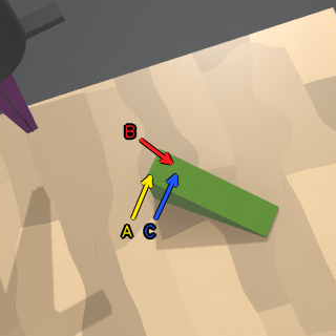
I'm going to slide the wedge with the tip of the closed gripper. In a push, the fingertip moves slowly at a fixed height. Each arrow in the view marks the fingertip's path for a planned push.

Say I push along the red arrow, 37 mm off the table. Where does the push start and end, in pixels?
From (141, 140) to (170, 162)

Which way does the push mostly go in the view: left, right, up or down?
right

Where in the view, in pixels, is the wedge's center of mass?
(197, 191)

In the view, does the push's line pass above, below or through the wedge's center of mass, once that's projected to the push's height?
Through it

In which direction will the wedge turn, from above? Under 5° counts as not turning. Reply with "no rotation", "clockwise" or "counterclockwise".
no rotation
